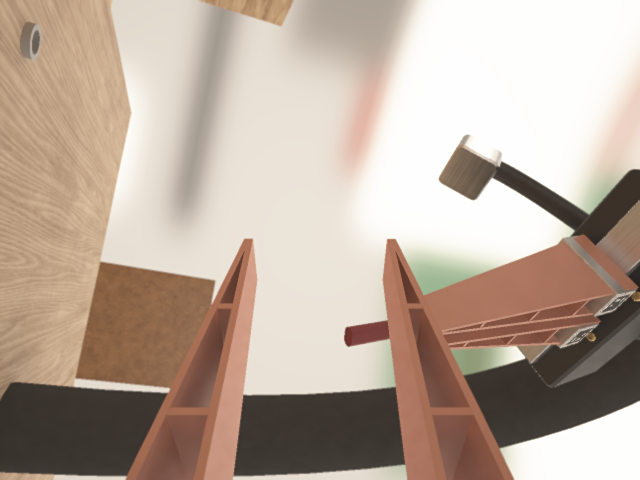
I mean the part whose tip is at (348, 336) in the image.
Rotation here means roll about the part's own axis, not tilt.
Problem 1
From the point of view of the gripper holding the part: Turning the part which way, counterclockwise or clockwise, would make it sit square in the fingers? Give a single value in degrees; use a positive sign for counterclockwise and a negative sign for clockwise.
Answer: 30
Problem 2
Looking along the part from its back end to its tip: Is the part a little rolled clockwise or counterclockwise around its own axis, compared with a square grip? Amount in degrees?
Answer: Clockwise, 30°
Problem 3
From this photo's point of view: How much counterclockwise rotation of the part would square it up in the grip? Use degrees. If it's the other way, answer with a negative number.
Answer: -30
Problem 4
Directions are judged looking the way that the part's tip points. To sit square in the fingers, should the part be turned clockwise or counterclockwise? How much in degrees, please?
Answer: Counterclockwise, 30°
